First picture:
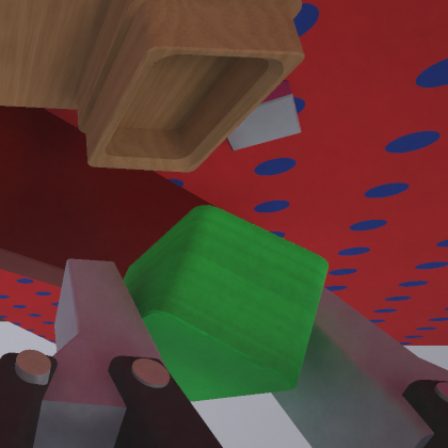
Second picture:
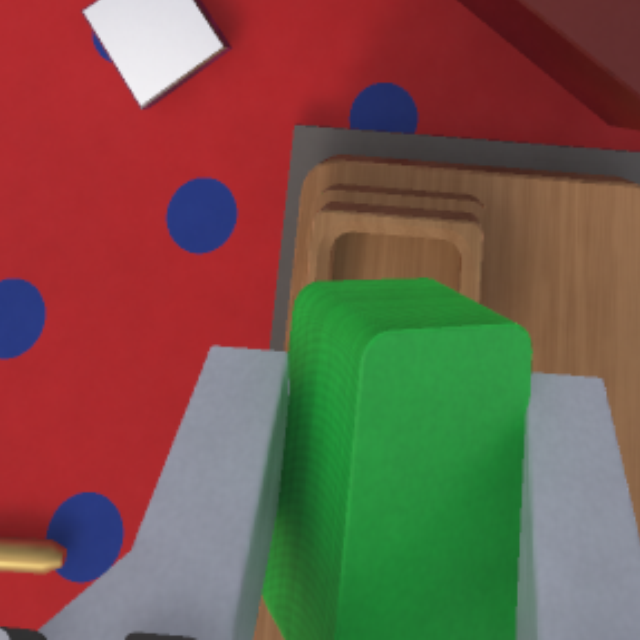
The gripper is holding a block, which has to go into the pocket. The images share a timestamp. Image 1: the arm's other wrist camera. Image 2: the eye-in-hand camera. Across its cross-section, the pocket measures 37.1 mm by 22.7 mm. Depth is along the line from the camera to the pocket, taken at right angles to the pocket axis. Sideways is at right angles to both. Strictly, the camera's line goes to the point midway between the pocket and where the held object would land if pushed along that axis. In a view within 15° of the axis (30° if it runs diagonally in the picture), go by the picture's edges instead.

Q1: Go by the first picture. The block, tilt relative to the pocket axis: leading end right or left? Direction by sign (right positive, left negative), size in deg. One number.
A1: 22.7
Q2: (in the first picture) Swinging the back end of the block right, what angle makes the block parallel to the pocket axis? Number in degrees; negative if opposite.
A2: 22.7
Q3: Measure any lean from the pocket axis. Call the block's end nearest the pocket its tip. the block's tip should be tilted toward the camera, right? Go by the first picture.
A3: yes
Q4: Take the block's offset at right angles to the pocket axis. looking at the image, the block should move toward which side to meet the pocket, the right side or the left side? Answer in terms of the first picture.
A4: the left side
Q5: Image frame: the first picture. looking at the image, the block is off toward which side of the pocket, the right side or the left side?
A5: the right side
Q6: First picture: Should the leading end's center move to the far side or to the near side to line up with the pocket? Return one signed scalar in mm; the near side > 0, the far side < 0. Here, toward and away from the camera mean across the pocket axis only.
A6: 1
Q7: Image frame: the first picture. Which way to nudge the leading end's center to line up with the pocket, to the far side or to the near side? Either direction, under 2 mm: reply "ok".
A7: ok
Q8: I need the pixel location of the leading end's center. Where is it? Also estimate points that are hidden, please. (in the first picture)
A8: [209, 267]
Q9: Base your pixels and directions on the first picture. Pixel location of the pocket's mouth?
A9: [175, 122]
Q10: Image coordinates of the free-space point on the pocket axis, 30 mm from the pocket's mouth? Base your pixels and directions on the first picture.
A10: [194, 241]
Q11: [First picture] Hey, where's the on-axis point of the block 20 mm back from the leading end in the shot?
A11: [175, 353]
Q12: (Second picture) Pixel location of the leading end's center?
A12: [359, 432]
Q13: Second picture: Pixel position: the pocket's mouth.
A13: [387, 358]
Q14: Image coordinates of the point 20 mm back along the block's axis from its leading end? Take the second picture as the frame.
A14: [431, 505]
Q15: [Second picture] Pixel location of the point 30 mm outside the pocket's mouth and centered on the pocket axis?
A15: [378, 421]
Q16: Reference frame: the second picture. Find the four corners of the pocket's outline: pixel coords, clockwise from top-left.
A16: [331, 231], [463, 242], [448, 494], [306, 482]
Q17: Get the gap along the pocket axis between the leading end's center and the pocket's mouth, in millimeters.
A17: 35 mm
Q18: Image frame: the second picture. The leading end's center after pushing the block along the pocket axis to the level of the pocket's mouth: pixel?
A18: [374, 356]
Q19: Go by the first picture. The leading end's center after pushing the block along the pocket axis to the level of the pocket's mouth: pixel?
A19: [184, 123]
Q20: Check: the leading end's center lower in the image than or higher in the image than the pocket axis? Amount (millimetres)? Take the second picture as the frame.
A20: 0 mm
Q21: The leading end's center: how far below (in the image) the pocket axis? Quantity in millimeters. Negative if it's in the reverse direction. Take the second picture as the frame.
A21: 0
